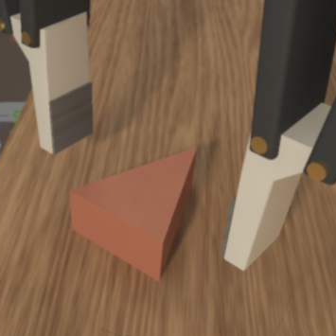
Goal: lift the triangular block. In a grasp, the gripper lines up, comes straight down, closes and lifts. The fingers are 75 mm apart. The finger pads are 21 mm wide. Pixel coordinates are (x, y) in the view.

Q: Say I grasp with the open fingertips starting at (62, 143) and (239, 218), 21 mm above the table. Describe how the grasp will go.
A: A finger catches its edge, and pushes it aside.
